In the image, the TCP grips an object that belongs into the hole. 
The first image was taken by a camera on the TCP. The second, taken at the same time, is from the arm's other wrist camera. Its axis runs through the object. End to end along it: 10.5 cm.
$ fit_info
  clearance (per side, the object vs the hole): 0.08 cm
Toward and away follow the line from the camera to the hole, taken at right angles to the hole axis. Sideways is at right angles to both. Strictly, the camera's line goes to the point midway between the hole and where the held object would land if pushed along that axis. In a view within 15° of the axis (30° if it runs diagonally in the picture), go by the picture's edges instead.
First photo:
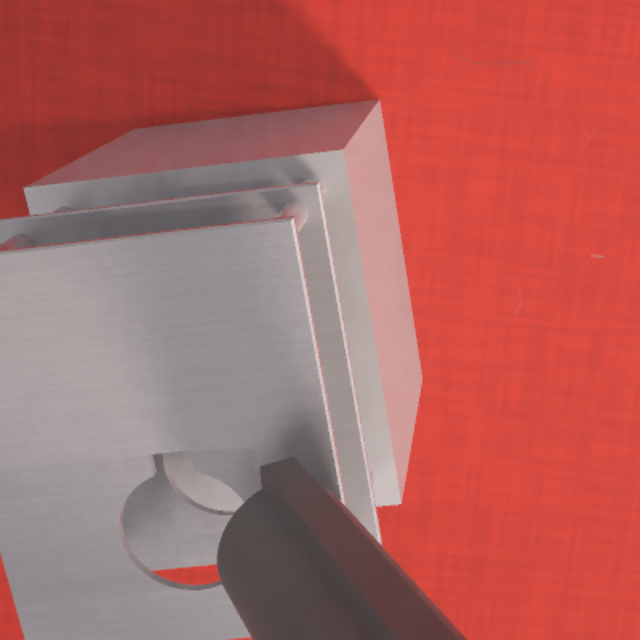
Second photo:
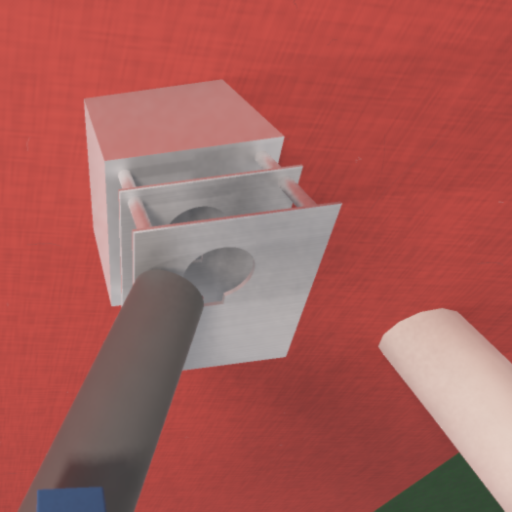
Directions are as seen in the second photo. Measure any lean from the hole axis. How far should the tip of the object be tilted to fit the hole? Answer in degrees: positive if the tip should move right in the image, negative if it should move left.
-30.9°
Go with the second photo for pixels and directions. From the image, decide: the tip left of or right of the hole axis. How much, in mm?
left, 18.1 mm
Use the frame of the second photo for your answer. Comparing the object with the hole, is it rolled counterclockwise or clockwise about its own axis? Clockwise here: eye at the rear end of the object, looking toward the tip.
clockwise
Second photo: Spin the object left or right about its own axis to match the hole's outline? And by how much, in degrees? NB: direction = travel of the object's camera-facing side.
left, 5.9 degrees
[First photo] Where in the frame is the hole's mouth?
[187, 531]
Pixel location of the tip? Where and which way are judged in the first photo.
[283, 543]
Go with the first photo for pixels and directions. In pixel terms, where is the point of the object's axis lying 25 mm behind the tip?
[340, 621]
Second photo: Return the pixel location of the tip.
[167, 296]
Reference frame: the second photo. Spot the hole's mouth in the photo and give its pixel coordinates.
[218, 274]
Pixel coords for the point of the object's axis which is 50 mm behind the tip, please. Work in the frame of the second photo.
[108, 434]
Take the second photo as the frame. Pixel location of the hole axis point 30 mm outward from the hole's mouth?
[257, 348]
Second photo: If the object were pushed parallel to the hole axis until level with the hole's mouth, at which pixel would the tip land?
[162, 281]
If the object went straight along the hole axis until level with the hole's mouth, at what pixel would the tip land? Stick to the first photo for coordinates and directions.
[291, 520]
